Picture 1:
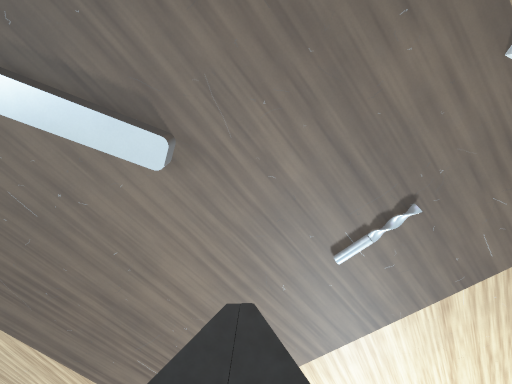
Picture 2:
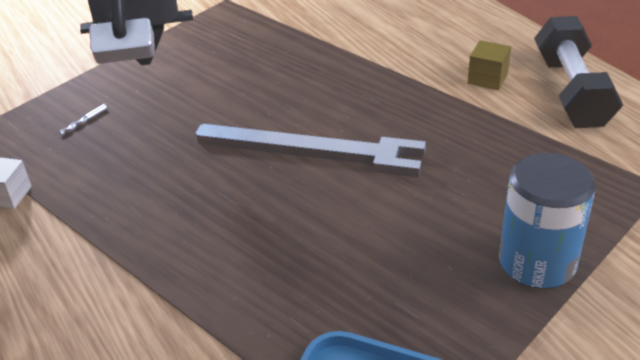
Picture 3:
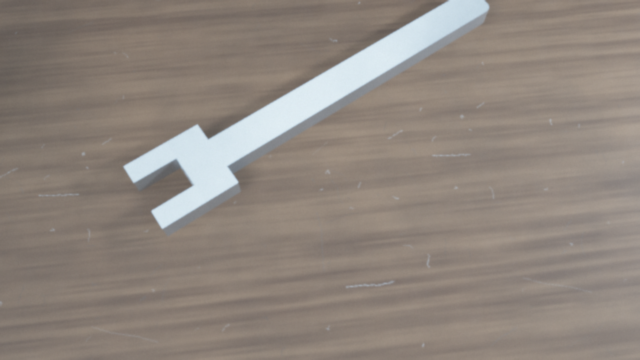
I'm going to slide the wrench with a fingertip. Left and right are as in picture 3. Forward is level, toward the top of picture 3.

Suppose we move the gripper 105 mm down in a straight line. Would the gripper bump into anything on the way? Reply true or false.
true
